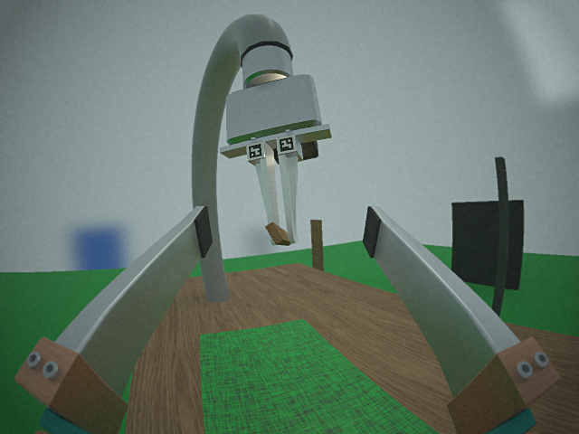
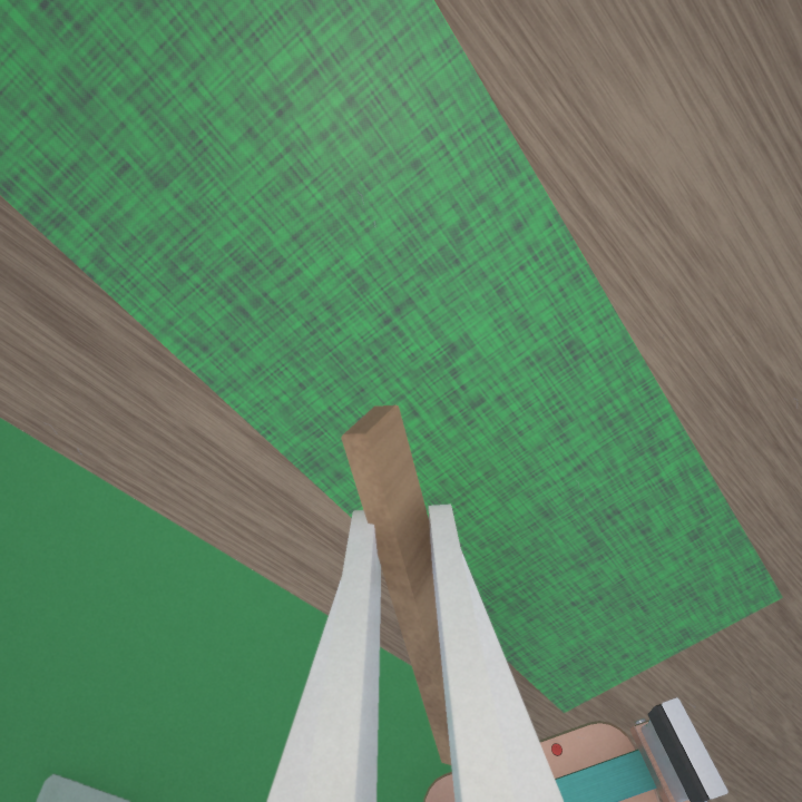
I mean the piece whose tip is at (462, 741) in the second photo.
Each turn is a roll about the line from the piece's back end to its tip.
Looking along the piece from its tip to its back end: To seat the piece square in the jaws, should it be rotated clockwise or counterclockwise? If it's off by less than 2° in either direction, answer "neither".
Clockwise

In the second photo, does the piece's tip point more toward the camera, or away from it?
Away

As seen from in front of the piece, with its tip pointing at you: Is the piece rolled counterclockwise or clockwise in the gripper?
Counterclockwise

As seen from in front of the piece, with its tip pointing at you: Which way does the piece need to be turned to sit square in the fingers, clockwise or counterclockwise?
Clockwise

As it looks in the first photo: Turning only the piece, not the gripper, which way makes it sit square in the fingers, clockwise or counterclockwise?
Clockwise
